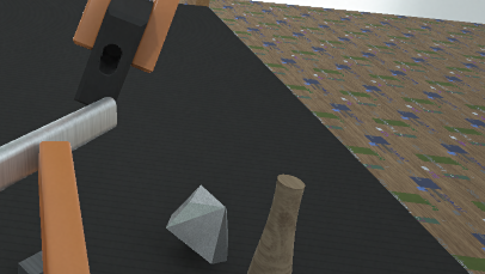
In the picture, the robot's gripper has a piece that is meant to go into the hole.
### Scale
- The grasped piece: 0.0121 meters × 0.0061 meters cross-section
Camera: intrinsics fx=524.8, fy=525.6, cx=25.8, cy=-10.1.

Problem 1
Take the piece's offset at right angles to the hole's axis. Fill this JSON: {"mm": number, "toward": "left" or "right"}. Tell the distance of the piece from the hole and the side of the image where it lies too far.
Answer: {"mm": 6.6, "toward": "right"}

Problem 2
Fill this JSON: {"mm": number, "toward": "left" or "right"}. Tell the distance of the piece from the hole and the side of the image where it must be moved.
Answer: {"mm": 6.6, "toward": "left"}

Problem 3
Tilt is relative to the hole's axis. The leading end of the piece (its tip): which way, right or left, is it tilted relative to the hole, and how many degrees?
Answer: Right, 25°

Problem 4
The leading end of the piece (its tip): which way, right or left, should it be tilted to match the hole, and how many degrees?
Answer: Left, 25°

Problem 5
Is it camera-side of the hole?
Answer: No.

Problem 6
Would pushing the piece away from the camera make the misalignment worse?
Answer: Yes

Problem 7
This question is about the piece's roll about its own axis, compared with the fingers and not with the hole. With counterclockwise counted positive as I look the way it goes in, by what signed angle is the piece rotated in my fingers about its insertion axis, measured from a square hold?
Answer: 7°

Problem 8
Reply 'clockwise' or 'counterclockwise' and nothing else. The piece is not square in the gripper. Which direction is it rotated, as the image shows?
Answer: counterclockwise

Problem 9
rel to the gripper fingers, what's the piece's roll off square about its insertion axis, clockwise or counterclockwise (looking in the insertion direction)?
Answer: counterclockwise

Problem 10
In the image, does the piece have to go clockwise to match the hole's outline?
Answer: Yes.

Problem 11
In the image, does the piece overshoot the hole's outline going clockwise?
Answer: No.
